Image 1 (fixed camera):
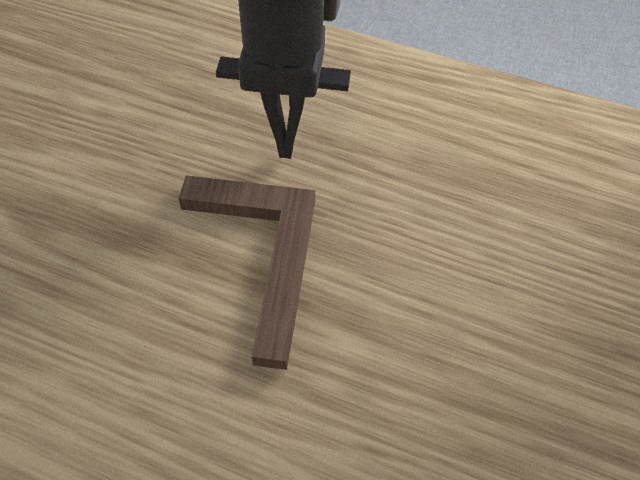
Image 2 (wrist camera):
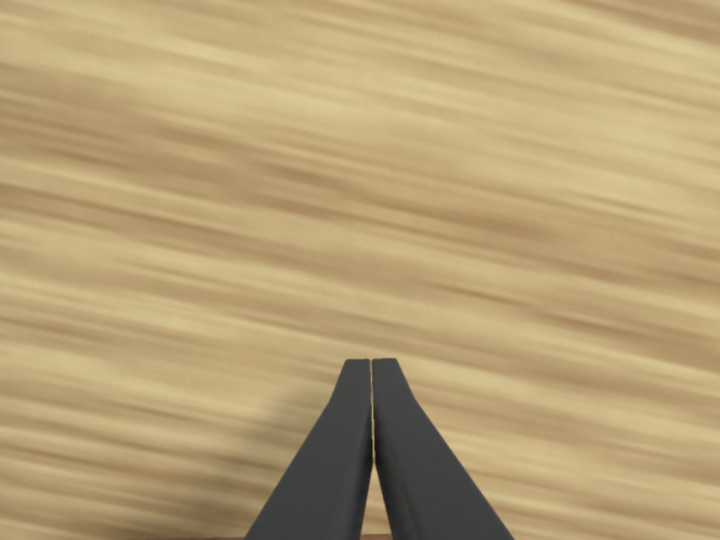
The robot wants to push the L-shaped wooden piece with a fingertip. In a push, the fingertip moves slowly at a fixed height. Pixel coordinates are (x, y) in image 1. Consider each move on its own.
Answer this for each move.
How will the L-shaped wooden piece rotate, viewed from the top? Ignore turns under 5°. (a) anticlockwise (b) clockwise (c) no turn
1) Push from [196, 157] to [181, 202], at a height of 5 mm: a
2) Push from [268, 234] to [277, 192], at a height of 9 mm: c
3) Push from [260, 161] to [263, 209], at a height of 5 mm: c
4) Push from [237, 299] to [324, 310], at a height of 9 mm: a
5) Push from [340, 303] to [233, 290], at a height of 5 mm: b
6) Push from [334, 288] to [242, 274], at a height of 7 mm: b
